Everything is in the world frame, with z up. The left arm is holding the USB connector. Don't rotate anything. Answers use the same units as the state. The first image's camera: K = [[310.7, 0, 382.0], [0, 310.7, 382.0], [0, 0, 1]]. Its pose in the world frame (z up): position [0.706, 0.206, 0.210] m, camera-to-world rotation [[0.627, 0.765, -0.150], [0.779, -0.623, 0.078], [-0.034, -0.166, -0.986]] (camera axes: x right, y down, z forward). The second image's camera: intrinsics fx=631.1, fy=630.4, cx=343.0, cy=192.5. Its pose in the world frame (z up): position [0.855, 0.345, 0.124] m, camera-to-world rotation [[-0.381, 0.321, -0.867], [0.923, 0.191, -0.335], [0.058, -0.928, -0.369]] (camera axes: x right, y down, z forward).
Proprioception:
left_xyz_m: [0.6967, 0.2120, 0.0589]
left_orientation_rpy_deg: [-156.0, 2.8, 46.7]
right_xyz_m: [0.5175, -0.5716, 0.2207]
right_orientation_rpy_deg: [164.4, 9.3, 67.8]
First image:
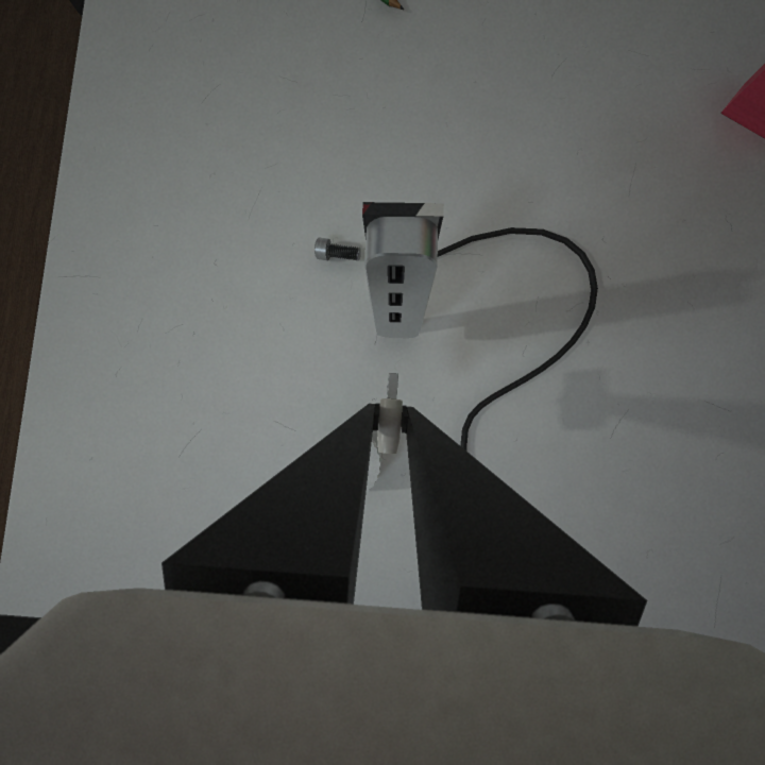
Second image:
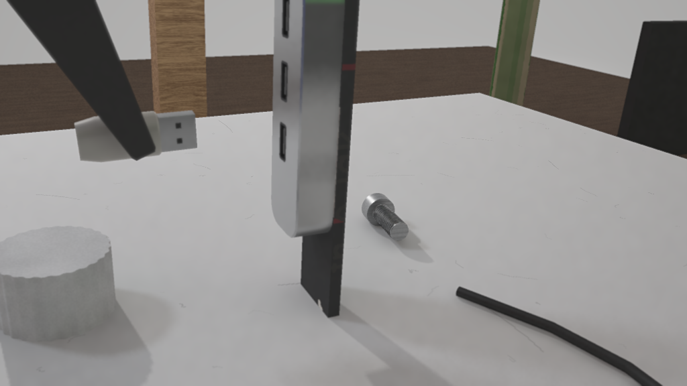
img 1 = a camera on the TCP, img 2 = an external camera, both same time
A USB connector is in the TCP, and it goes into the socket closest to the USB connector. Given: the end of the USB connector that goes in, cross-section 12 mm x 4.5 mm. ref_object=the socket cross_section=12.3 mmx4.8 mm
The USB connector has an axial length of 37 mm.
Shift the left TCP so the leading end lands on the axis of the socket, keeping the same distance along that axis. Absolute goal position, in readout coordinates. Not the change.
[0.6965, 0.2117, 0.0517]
